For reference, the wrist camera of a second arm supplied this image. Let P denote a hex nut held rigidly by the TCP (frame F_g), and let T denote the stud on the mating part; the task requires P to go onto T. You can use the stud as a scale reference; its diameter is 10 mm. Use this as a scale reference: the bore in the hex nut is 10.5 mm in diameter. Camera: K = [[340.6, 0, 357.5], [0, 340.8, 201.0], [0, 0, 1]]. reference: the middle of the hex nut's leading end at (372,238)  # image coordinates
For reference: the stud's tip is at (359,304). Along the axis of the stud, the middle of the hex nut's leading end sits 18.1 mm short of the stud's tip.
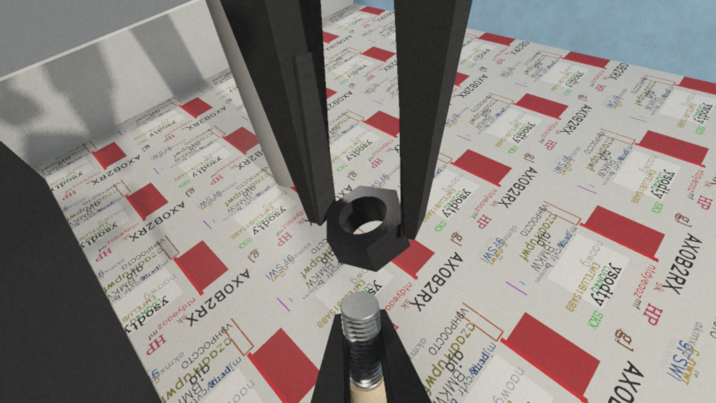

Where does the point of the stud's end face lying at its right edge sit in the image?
(378,302)
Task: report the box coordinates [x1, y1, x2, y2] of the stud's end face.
[340, 290, 378, 319]
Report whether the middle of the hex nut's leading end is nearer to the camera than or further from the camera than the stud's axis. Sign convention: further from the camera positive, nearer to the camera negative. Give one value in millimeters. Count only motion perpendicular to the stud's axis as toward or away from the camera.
+1.6
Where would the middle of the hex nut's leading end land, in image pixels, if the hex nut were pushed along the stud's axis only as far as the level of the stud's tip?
(376,298)
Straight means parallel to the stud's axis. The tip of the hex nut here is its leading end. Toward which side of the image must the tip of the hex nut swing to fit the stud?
Left
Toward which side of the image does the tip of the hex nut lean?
Right
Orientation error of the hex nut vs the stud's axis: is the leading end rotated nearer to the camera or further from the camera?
further
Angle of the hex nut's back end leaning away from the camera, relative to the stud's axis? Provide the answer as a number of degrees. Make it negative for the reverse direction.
-15.5
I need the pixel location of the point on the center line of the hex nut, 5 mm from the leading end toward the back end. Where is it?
(366,224)
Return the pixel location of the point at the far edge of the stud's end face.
(358,290)
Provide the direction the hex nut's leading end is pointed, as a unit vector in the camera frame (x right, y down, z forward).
[0.28, 0.68, 0.67]
